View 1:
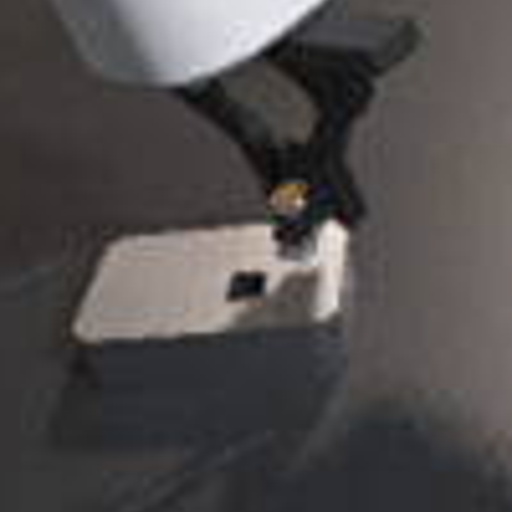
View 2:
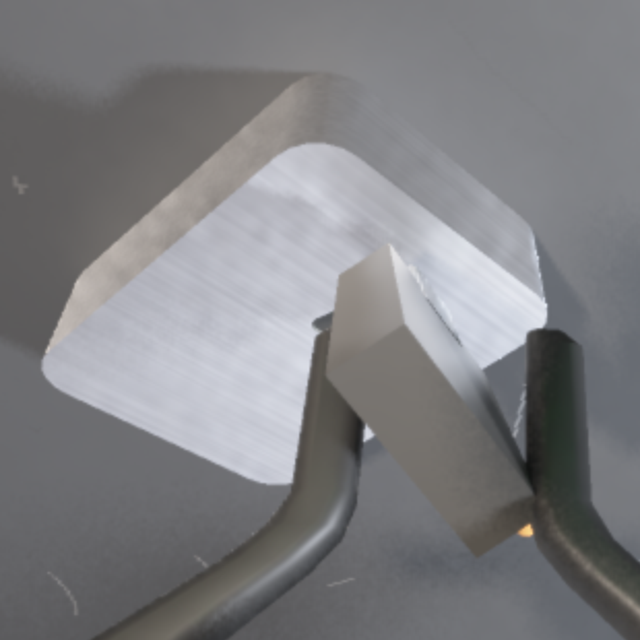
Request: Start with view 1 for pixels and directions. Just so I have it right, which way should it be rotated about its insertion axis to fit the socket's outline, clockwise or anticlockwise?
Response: Anticlockwise
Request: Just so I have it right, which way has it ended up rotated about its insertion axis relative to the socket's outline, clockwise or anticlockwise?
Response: Clockwise
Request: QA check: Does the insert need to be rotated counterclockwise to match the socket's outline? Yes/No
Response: Yes
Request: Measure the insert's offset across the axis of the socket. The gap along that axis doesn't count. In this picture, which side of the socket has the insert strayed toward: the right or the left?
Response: It has strayed toward the right.
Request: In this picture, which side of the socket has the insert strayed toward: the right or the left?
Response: It has strayed toward the right.
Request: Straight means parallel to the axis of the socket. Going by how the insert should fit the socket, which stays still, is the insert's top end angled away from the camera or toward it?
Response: The top end is angled 7 degrees away from the camera.
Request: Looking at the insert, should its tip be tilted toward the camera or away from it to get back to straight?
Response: away
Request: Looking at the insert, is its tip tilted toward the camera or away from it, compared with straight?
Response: toward
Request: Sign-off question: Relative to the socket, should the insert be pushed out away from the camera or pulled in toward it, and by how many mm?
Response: In toward the camera, 1 mm
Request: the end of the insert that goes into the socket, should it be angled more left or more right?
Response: right
